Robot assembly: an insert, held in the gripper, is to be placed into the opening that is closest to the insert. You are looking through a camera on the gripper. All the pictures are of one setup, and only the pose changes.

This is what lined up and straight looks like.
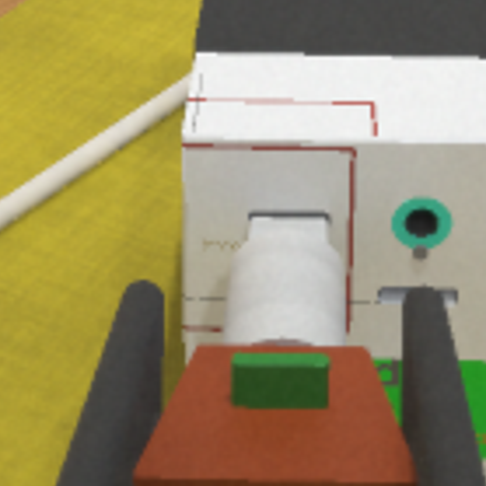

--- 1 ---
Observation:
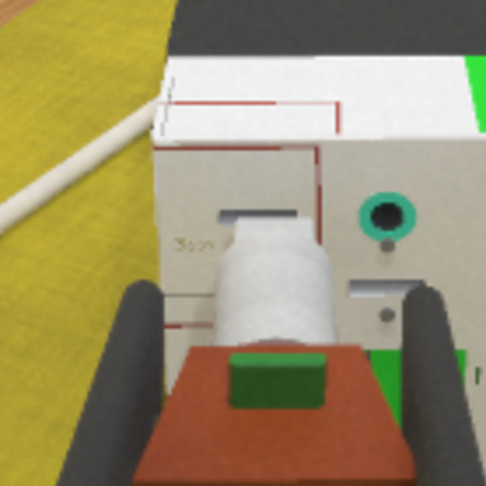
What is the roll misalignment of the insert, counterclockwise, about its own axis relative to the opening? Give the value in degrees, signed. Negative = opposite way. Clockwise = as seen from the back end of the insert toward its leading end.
-2

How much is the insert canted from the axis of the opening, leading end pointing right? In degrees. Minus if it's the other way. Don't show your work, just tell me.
-2

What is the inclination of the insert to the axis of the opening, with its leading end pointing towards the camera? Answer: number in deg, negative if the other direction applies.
0

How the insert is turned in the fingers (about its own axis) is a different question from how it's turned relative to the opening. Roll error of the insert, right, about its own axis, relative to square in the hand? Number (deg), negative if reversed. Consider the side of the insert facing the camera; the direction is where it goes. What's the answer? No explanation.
0

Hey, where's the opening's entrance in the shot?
(258, 218)

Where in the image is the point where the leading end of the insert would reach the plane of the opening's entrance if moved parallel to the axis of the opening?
(275, 198)
